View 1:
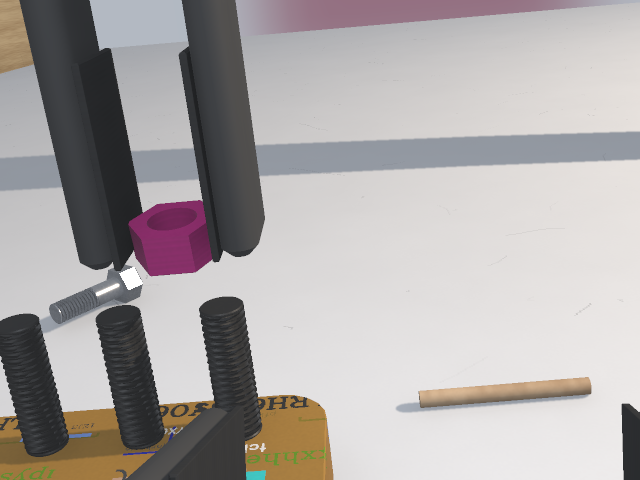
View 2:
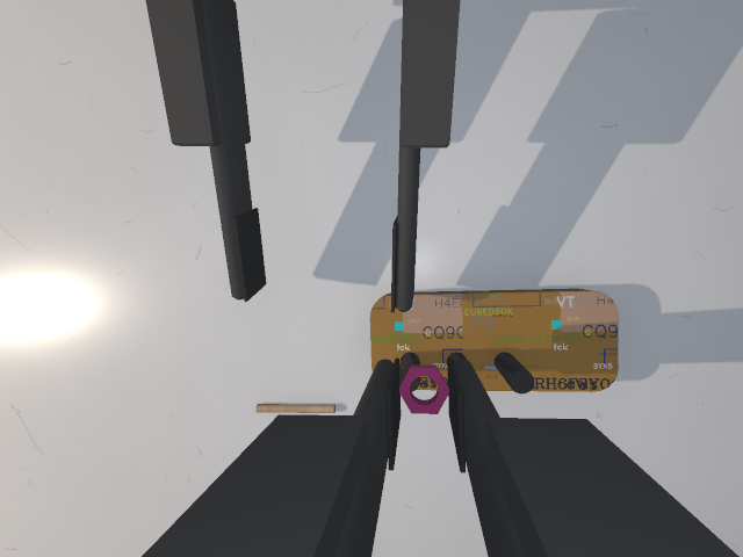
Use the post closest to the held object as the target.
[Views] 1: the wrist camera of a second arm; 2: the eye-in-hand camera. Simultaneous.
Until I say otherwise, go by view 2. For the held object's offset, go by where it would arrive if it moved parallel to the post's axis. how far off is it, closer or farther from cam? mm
closer, 3 mm

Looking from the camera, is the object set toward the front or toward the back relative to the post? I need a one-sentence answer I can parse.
It is set toward the front.

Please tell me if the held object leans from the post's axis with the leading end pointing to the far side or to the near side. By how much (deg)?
8 deg to the far side

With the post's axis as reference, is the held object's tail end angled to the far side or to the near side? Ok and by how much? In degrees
8 deg to the near side

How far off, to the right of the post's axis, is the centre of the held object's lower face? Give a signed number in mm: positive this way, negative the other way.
+6

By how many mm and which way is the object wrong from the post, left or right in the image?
6 mm right

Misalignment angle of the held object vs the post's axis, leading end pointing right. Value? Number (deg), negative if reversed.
+1
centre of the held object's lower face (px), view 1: [179, 255]
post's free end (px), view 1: [221, 305]
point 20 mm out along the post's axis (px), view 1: [206, 217]
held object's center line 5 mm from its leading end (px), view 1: [175, 234]
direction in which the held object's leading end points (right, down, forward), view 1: [0.10, 0.88, 0.46]
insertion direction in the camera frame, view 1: [0.10, 0.93, 0.34]
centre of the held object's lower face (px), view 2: [423, 386]
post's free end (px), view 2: [408, 381]
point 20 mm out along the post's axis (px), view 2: [406, 398]
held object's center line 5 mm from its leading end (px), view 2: [423, 388]
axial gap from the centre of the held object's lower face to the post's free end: 13 mm
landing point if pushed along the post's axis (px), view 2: [423, 376]
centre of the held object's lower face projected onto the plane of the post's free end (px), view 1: [189, 312]
